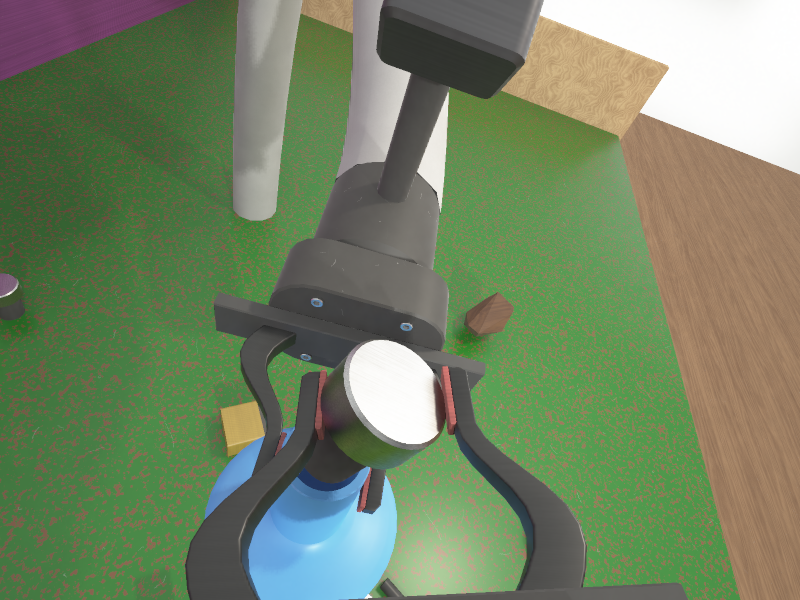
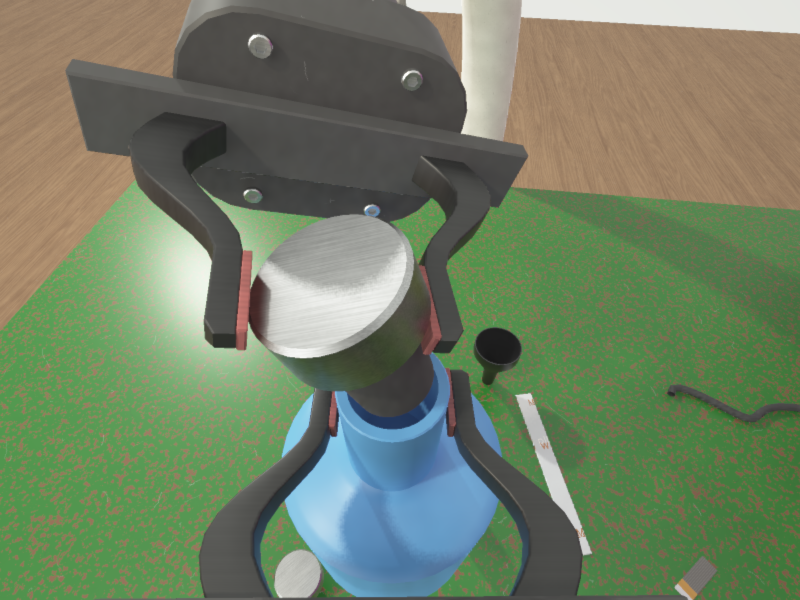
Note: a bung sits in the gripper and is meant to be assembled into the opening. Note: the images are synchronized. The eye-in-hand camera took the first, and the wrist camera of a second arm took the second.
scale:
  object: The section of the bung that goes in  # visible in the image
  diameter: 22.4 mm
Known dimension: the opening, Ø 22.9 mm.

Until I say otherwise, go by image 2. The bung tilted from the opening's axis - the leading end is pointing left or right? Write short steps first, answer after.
Leading end at [392, 376]
30 mm back along its center line: [346, 306]
If it were straight, that would be at [393, 299]
The difference has a component of 47.0 px left
At about 5.27 px/mm, that's 47.0 / 5.27 = 8.9 mm
Its rear end leans asin(8.9 / 30) = 17° that way, so its leading end points right
Answer: right

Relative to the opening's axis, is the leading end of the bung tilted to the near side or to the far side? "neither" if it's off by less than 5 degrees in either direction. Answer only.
neither
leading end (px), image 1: [328, 449]
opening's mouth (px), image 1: [327, 454]
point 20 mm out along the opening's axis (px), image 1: [338, 422]
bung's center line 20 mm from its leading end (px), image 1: [361, 421]
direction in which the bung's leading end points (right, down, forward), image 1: [-0.55, 0.59, 0.59]
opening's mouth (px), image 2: [392, 385]
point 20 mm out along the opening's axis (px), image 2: [392, 341]
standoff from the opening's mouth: 3.8 mm
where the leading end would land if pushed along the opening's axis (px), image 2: [392, 384]
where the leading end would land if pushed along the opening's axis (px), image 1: [326, 455]
